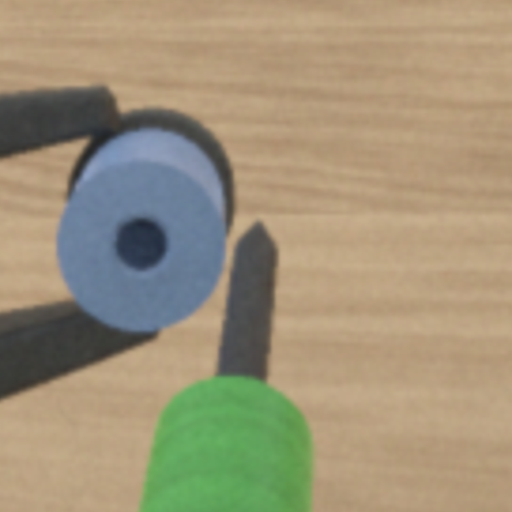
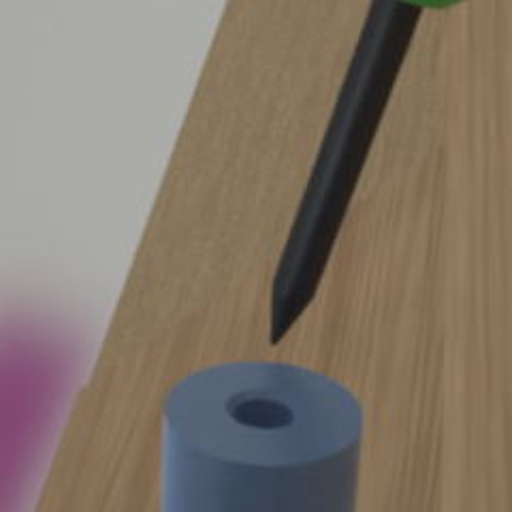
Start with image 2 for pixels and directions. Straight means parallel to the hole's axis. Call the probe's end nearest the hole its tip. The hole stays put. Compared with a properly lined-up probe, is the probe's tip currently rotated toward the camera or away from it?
The tip is rotated 9° away from the camera.

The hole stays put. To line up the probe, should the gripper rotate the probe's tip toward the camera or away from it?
Rotate the tip 9° toward the camera.

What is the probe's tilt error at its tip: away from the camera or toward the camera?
The tip is off by 9° away from the camera.

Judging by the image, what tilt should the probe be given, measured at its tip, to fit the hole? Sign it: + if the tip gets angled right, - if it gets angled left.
14°

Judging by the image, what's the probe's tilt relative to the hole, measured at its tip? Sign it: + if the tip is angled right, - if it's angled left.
-14°

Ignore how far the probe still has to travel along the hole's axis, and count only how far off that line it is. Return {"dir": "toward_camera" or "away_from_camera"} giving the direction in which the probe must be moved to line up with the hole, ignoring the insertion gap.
{"dir": "toward_camera"}

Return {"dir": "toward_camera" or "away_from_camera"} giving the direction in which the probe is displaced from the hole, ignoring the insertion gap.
{"dir": "away_from_camera"}

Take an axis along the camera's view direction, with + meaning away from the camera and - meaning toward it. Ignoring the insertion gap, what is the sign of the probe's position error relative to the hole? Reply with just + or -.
+
